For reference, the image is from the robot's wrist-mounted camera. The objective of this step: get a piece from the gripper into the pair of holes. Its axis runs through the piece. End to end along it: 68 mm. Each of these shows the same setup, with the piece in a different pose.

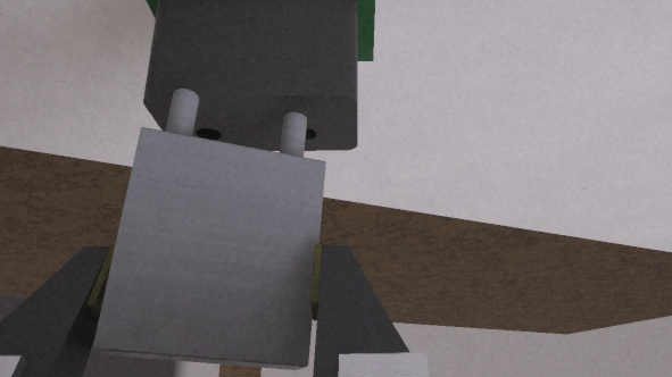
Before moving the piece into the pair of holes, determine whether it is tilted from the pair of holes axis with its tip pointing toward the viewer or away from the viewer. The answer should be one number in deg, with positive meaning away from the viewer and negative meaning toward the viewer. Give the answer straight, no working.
-0.8
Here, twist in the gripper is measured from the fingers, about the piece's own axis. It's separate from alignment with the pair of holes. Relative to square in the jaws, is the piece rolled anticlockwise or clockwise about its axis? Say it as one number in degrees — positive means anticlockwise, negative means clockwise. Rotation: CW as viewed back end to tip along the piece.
-17.7
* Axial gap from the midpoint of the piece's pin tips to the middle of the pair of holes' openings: 2.3 mm

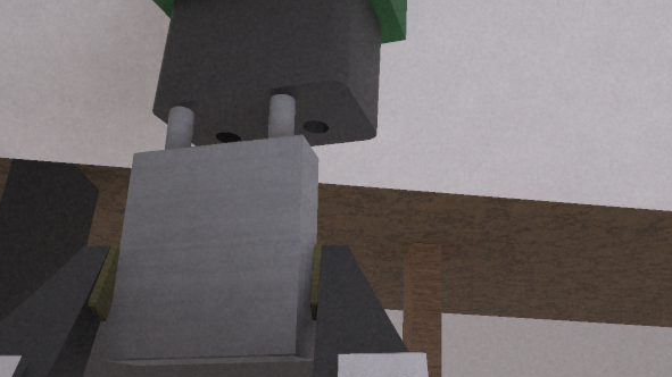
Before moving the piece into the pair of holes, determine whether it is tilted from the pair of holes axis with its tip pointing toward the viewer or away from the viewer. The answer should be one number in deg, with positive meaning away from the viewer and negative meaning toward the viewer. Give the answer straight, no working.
0.9
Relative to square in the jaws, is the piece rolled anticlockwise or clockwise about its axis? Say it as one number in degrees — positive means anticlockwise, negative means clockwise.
12.4
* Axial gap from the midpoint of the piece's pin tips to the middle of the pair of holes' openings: 1.0 mm

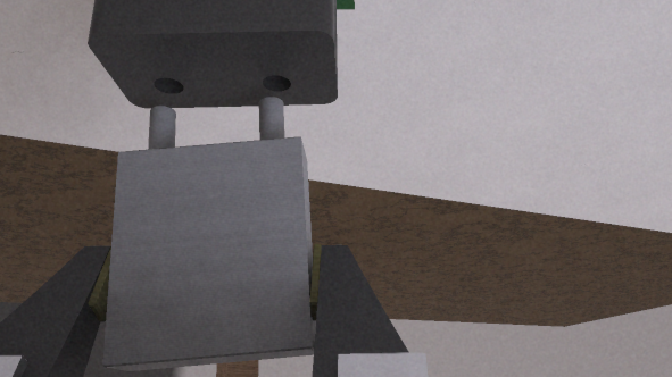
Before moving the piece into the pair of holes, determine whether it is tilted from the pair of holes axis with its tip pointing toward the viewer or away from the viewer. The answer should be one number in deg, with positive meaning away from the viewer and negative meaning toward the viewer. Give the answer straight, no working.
1.0
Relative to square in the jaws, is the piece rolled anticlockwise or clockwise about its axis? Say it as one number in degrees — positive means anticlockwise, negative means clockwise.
1.3
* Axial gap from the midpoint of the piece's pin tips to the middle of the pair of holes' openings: 5.7 mm

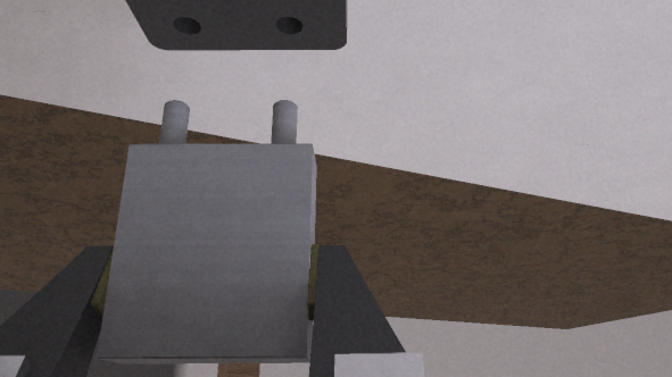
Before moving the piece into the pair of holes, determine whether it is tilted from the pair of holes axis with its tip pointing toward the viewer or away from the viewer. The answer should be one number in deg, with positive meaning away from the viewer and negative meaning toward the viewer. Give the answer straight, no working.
0.0
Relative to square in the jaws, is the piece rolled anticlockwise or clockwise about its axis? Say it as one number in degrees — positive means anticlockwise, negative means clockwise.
0.0
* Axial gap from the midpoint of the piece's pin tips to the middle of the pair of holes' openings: 26.2 mm

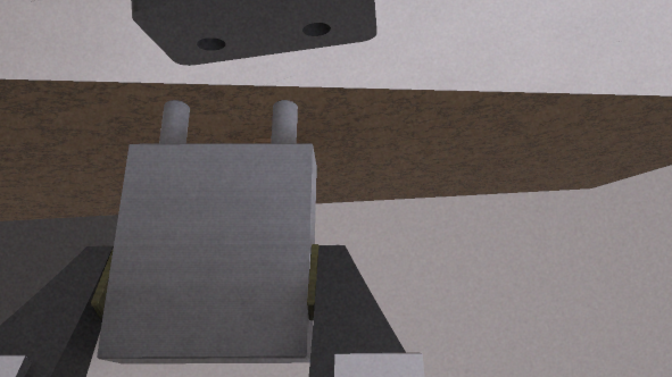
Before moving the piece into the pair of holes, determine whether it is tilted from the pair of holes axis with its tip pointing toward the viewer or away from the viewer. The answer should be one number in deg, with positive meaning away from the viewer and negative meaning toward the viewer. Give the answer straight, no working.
10.7
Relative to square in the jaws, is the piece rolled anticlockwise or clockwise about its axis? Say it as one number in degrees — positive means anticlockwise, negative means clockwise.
0.0
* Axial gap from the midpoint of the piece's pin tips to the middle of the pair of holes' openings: 17.9 mm

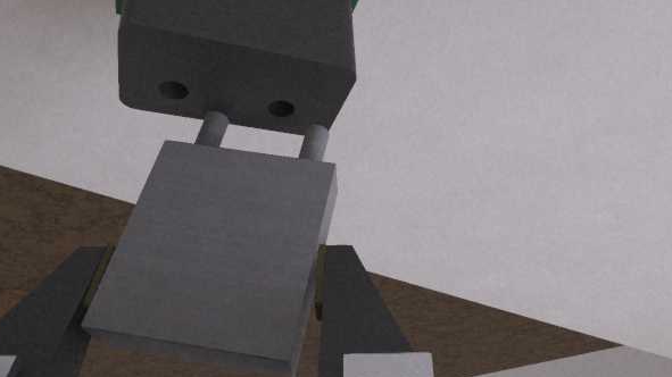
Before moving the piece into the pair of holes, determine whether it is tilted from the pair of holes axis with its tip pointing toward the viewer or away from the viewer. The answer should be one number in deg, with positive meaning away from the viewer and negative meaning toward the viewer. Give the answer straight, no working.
2.5
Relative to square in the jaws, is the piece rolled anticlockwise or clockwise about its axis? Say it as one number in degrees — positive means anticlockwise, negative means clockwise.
-0.1
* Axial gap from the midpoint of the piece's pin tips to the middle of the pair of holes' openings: 4.2 mm

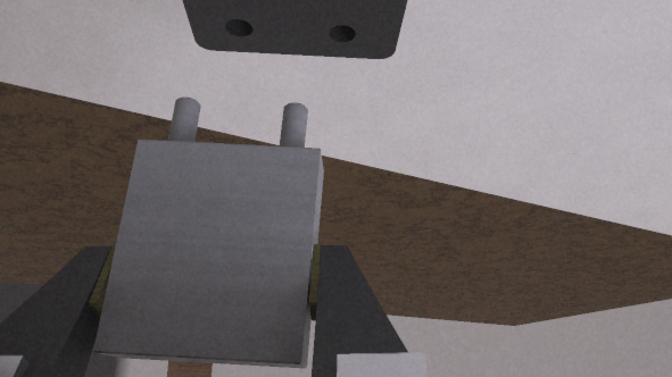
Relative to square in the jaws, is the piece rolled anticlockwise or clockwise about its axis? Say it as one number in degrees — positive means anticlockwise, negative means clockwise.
0.0
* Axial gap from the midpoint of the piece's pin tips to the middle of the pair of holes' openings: 24.3 mm

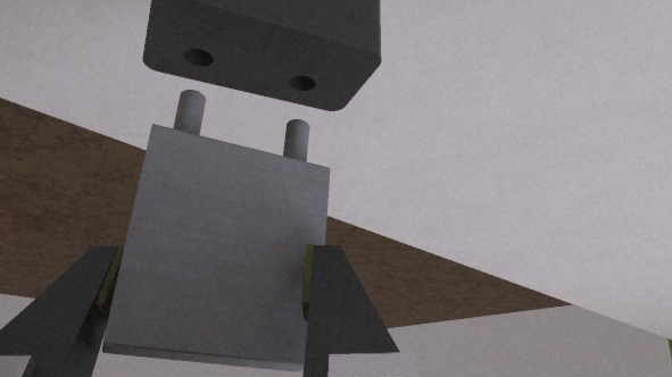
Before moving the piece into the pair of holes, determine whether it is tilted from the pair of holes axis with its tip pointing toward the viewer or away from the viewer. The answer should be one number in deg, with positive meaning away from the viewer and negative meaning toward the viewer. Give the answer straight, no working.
2.9
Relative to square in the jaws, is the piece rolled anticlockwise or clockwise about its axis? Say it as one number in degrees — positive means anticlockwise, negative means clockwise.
-24.5
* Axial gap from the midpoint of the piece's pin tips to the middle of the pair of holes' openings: 11.2 mm
